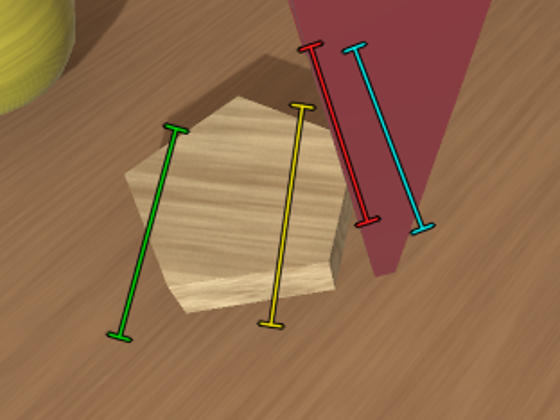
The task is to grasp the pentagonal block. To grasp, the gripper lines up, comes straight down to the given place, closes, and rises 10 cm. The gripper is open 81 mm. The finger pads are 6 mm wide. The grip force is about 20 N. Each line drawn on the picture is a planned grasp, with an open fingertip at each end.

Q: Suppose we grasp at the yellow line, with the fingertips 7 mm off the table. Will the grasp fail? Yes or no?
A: No
